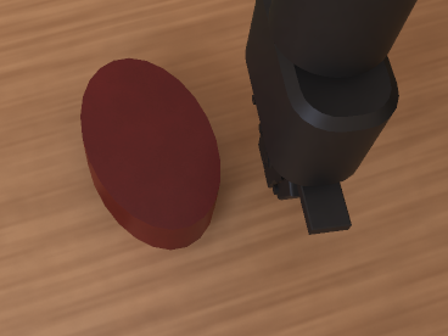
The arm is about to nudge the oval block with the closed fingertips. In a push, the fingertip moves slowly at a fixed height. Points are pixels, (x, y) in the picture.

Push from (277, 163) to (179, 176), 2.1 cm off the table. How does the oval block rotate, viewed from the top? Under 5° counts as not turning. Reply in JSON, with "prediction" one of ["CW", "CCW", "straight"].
{"prediction": "CW"}
